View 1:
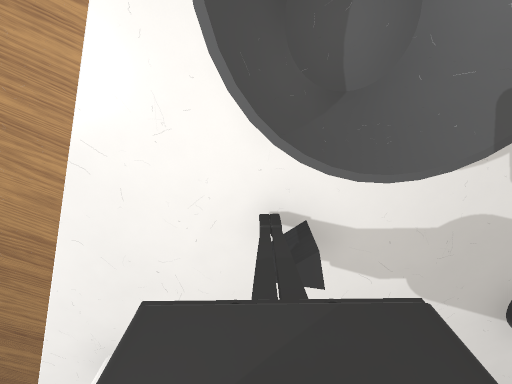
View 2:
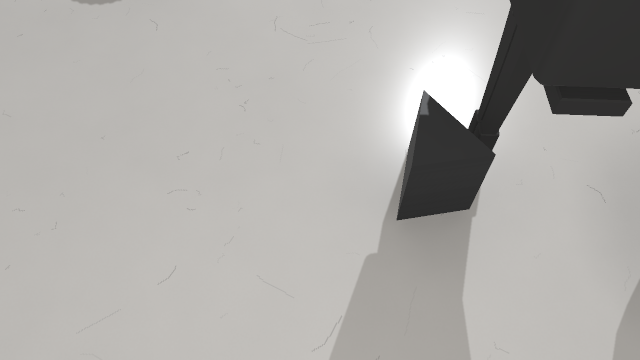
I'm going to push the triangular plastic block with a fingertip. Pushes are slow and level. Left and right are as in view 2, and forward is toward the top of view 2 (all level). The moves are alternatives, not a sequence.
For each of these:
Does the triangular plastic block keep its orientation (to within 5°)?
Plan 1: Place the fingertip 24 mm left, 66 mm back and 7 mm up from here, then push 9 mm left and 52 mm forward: No.
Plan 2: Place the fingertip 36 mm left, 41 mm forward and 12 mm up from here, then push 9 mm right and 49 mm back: Yes.
